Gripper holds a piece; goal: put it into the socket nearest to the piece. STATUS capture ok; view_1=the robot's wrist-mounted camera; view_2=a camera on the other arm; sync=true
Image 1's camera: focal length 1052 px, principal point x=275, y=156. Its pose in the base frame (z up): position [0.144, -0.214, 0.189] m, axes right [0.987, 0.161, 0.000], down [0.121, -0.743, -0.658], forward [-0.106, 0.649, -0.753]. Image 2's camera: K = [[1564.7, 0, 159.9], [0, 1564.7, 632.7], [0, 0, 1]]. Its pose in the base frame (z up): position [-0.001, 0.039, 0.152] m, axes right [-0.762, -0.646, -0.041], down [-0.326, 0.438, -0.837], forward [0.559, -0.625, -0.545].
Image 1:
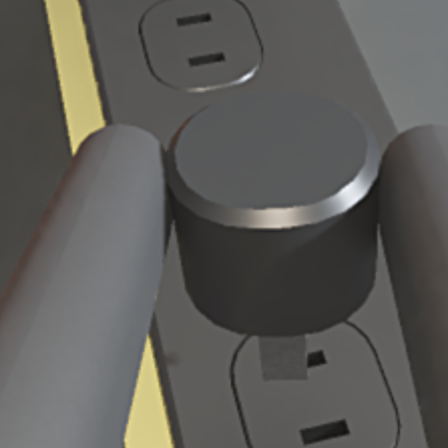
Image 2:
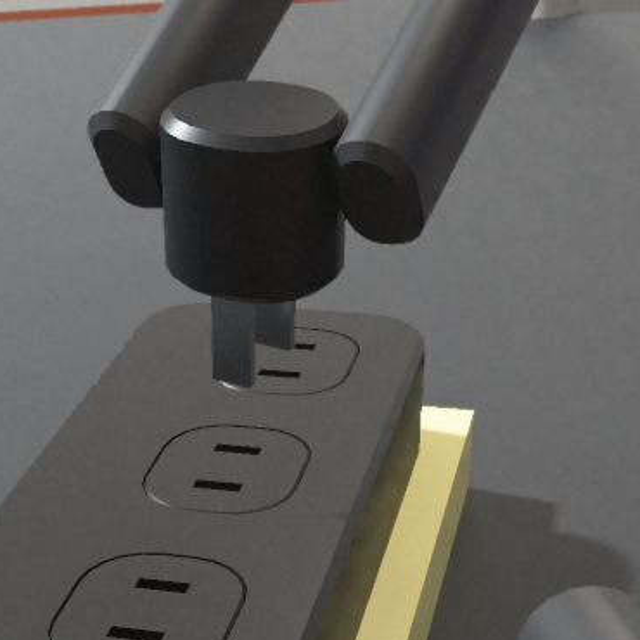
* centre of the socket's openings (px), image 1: x=313, y=396
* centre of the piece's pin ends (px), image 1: x=285, y=339
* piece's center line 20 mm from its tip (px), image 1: x=278, y=249
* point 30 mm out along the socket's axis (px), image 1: x=319, y=289
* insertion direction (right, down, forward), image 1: [0.00, 0.66, 0.75]
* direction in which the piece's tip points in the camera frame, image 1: [0.05, 0.71, 0.70]
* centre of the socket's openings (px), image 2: x=227, y=467
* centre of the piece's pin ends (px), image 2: x=254, y=364
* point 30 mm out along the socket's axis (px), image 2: x=224, y=283
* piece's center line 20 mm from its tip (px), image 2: x=254, y=238
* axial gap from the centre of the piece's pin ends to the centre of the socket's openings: 18.0 mm
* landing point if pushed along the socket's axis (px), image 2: x=255, y=471
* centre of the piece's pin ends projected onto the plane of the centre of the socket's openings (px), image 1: x=284, y=399
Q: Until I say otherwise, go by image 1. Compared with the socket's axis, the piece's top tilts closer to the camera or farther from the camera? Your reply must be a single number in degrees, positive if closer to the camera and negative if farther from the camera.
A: -4
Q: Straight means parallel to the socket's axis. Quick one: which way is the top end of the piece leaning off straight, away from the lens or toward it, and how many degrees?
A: Away from the lens, 4°
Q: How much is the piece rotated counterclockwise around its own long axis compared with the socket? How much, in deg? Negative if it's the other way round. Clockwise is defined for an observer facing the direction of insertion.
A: -15
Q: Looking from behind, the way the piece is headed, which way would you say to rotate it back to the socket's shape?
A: Counterclockwise.
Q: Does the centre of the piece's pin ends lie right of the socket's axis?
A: no
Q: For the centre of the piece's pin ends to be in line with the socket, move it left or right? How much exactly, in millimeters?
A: 4.5 mm right
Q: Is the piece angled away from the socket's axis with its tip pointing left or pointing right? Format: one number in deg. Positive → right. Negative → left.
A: 3
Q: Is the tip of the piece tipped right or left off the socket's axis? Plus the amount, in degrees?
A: 3° right
